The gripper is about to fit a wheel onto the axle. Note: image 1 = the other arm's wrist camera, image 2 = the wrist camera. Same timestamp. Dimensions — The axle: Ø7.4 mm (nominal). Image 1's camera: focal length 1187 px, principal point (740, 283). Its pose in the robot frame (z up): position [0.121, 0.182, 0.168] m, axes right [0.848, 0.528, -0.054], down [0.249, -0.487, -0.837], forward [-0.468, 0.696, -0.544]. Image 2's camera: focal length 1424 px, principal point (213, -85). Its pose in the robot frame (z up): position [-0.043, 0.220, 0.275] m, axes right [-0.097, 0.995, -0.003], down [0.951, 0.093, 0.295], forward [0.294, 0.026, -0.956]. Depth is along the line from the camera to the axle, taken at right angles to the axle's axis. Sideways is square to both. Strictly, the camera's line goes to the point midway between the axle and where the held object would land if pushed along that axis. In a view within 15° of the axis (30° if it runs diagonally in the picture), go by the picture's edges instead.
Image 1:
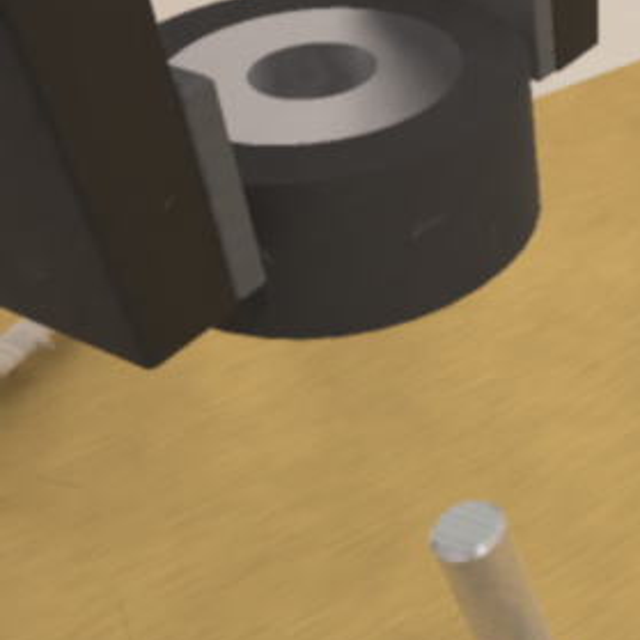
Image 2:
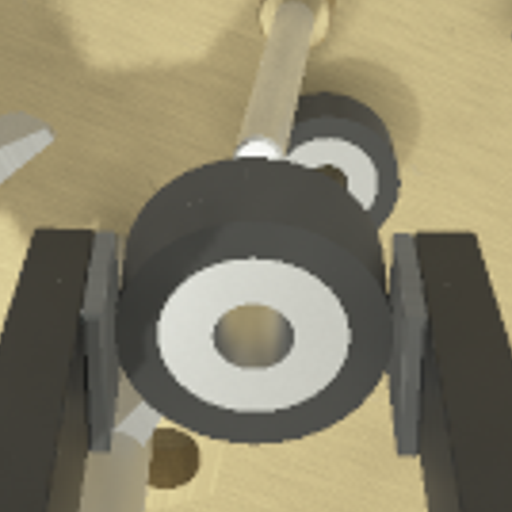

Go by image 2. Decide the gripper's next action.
Swing the wheel's tail end 8° left and 5° toward the camera, pivoting on its leading end. Shift the wheel 3 mm left and 4 mm away from the camera. Then guide it straight on.
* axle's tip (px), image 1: (465, 525)
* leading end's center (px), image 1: (343, 221)
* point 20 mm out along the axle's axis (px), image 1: (403, 379)
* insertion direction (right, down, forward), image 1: [0.12, 0.76, 0.64]
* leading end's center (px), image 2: (253, 263)
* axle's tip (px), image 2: (258, 160)
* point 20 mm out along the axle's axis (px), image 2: (240, 229)
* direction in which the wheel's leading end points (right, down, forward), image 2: [0.03, -0.40, 0.92]
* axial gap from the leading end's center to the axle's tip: 34 mm
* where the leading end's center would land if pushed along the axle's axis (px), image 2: (281, 140)
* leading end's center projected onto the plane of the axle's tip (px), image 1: (456, 490)
